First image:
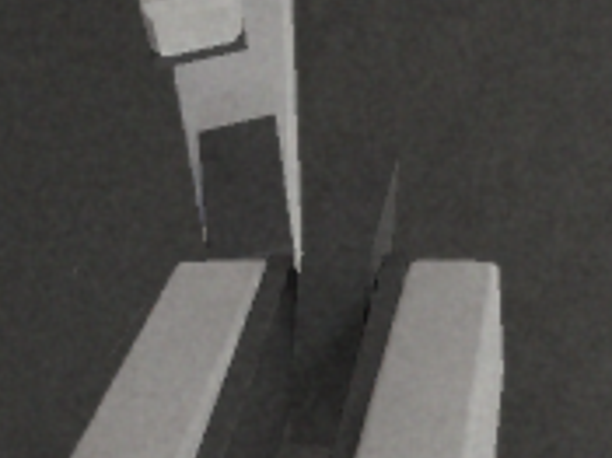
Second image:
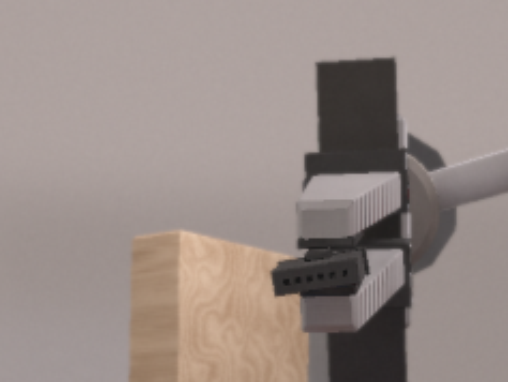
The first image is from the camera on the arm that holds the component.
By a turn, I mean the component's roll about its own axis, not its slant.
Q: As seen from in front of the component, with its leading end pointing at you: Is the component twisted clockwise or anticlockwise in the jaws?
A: anticlockwise

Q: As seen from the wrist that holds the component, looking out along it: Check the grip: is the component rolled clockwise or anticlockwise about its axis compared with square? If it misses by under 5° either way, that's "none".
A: clockwise
